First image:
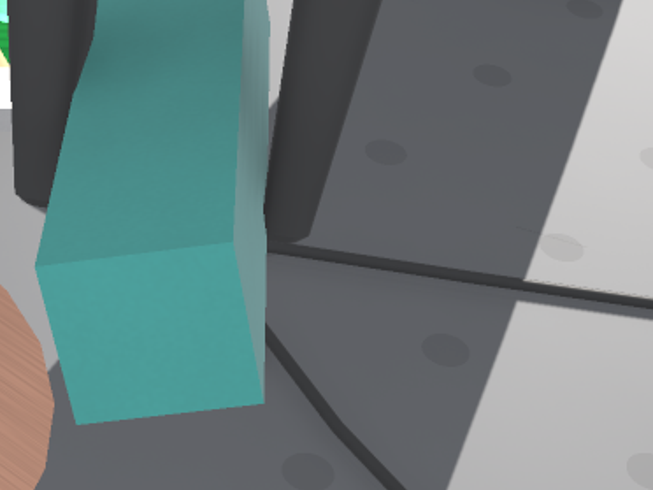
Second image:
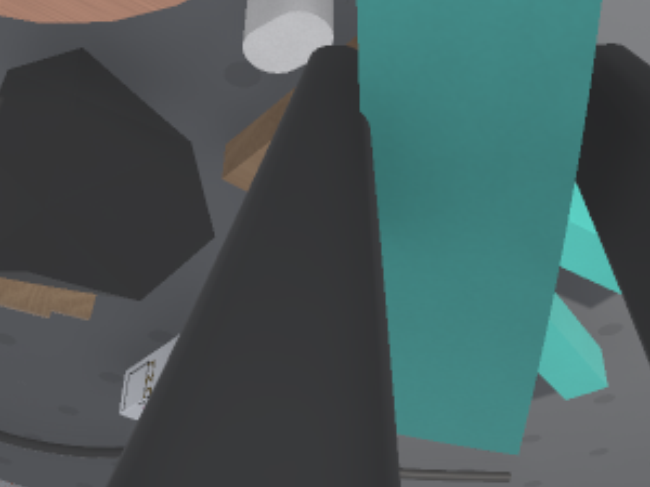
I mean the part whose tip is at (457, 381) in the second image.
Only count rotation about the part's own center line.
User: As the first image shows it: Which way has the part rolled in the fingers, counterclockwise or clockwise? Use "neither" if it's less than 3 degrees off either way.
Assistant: counterclockwise
